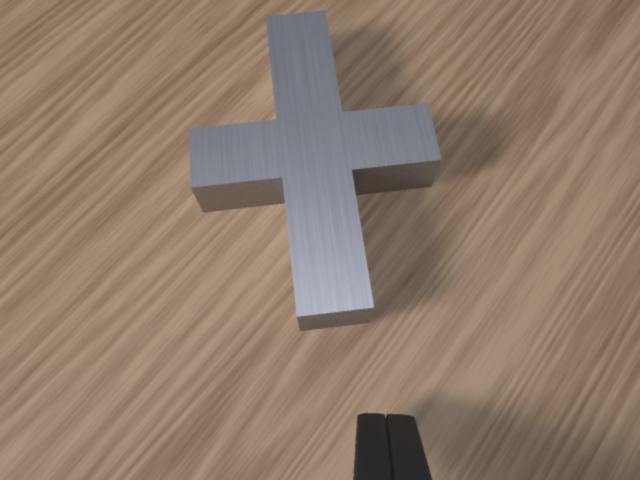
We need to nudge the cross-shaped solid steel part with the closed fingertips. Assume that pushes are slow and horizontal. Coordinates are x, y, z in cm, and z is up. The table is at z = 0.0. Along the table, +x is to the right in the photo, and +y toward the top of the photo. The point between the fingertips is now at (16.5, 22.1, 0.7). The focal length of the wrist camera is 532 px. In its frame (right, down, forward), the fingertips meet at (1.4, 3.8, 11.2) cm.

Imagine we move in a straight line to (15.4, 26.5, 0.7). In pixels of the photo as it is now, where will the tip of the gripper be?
(332, 233)

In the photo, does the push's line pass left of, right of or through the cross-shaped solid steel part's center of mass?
Through it

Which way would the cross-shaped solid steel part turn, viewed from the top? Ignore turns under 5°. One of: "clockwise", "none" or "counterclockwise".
none

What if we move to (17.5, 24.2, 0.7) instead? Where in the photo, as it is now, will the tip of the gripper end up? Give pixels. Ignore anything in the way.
(426, 326)

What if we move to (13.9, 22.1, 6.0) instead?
(211, 391)
